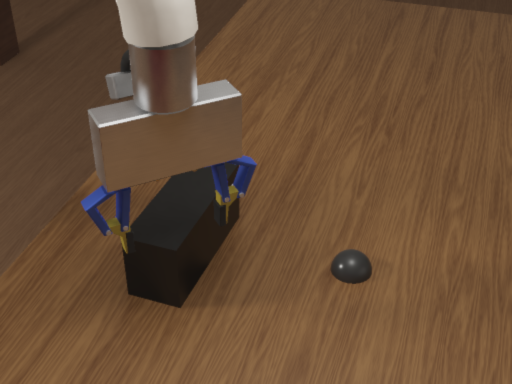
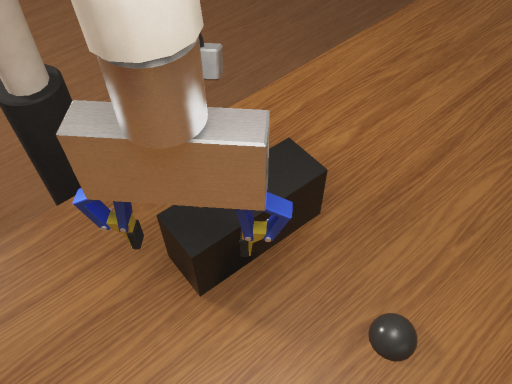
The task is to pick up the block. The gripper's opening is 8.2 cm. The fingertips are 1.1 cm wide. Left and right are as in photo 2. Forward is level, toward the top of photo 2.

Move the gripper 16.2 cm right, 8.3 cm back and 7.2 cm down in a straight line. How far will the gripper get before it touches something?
All the way
